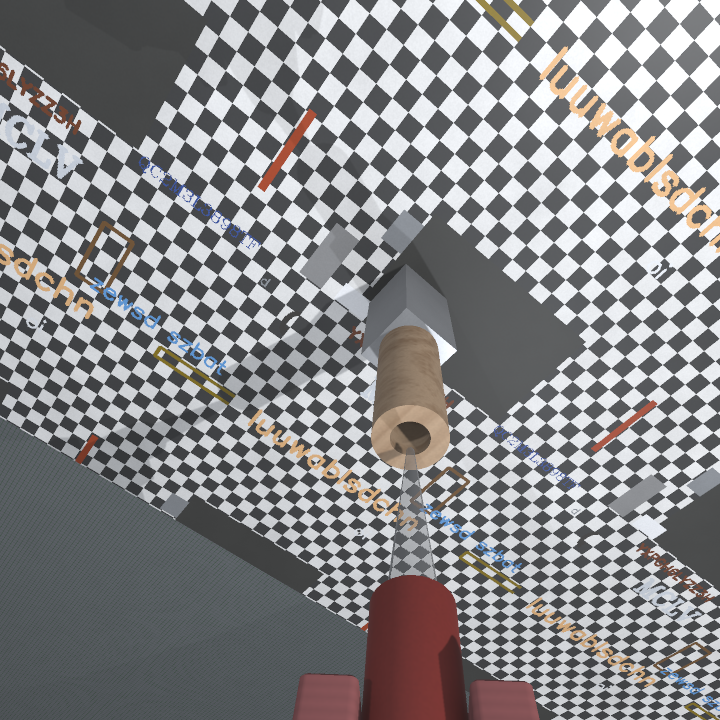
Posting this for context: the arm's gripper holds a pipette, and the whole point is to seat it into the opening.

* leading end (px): (410, 450)
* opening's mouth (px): (410, 438)
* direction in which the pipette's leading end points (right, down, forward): [0.08, -0.40, 0.91]
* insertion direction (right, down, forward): [0.07, -0.45, 0.89]
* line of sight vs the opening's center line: 35.2°
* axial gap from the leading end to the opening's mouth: 2 mm
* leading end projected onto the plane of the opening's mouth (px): (410, 446)
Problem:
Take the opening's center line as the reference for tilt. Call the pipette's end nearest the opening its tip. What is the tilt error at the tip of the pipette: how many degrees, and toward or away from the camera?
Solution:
3.0° away from the camera
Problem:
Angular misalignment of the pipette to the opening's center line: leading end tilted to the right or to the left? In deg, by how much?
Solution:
0.1° right
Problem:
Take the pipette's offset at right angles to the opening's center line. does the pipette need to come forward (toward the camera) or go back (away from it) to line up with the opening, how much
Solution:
forward, 3 mm
